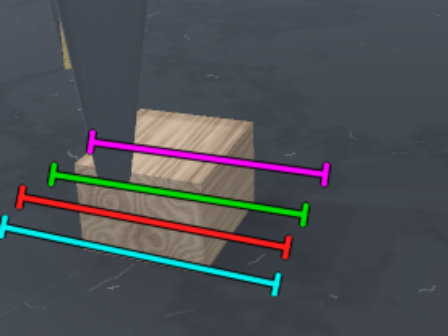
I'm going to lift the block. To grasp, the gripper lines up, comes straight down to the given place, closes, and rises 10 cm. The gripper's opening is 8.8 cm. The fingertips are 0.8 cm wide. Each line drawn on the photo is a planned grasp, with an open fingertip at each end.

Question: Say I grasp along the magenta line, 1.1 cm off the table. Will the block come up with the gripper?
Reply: No.
